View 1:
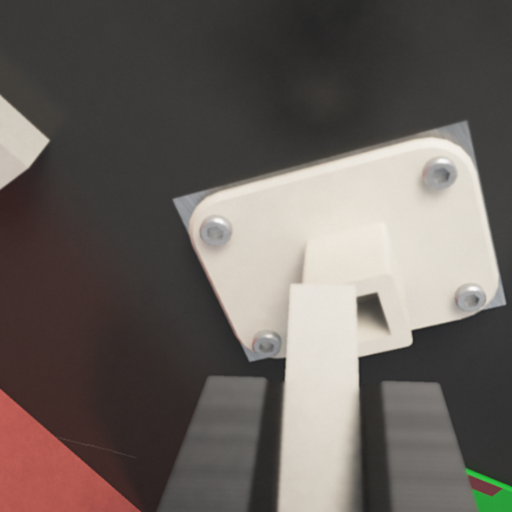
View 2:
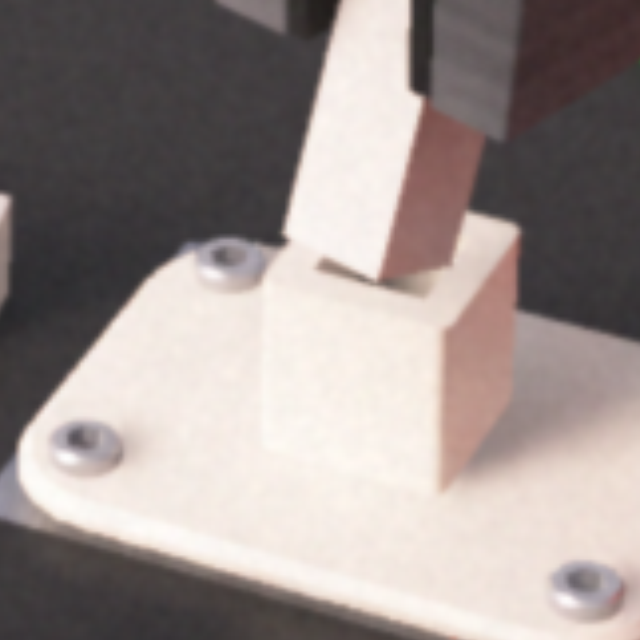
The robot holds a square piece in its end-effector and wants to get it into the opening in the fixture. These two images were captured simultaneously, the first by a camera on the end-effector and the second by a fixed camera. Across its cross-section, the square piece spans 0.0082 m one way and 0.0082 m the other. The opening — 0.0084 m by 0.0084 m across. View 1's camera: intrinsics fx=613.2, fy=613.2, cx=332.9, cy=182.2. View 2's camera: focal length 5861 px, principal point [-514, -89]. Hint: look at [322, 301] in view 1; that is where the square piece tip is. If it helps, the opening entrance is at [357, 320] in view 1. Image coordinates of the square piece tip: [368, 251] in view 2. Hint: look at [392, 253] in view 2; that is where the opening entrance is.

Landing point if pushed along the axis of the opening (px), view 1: [323, 270]
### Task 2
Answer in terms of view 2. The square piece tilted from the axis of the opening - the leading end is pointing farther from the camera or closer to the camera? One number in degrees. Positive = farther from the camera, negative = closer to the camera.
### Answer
-16
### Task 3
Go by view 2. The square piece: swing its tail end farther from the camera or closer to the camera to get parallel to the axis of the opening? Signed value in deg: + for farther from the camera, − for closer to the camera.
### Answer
-16
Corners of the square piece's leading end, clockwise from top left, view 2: [284, 234], [359, 222], [451, 267], [376, 280]
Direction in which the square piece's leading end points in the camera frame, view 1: [0.00, -0.73, 0.68]
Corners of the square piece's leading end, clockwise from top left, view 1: [290, 284], [355, 285], [352, 318], [292, 317]
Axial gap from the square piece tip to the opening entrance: 7.0 mm
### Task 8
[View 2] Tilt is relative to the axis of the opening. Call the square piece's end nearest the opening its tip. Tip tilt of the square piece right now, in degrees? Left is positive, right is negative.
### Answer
+12°
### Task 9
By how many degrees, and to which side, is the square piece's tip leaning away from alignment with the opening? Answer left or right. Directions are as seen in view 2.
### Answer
12 degrees, left
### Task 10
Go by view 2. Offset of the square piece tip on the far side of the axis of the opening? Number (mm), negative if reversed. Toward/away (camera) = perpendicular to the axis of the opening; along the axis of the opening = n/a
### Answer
-9.9
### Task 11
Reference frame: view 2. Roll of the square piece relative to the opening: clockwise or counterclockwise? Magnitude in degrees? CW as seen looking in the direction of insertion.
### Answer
18° clockwise
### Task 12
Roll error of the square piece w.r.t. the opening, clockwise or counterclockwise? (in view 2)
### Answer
Clockwise
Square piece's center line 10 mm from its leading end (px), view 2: [402, 113]
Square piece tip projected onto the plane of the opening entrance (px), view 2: [365, 335]
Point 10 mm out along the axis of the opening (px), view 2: [395, 133]
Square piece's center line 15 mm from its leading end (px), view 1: [321, 415]
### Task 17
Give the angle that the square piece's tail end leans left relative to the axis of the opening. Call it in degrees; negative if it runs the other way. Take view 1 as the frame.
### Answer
0
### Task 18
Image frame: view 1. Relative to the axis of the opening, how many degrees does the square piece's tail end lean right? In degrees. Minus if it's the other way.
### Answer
0
